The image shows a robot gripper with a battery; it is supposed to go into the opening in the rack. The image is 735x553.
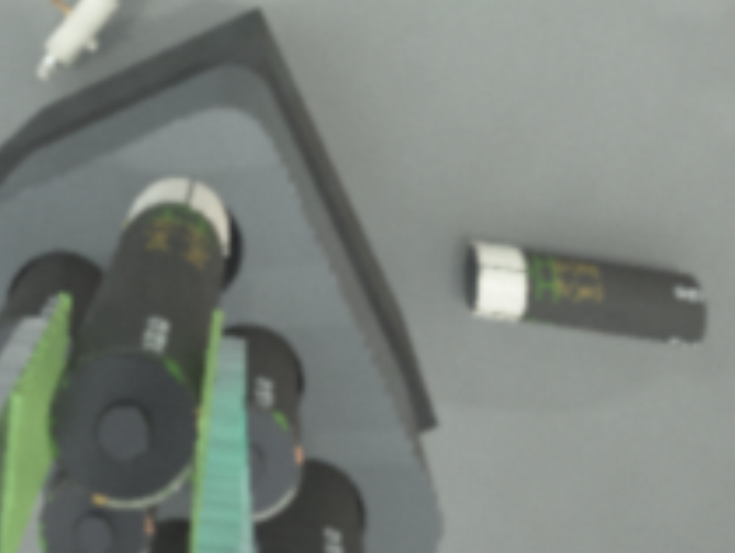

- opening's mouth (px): (188, 248)
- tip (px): (178, 227)
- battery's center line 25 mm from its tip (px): (164, 279)
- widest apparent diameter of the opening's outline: 114 px
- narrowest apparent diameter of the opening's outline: 110 px
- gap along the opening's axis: 1.9 mm
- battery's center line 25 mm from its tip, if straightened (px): (164, 279)
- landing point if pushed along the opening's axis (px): (179, 224)
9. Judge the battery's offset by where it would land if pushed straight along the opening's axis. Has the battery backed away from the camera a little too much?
No
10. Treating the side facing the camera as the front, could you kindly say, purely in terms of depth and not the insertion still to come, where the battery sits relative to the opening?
In front of it
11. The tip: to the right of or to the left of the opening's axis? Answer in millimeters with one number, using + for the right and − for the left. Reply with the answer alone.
-3.0
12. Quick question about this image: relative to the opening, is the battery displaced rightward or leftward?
It's displaced leftward.
